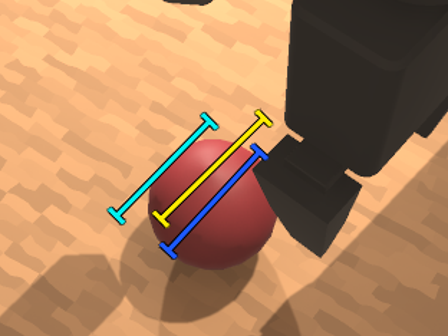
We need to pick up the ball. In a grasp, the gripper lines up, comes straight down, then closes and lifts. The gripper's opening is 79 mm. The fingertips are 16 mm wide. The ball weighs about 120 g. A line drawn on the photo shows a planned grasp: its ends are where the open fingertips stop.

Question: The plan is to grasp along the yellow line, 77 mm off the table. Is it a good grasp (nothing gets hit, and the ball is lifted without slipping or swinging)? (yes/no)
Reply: no
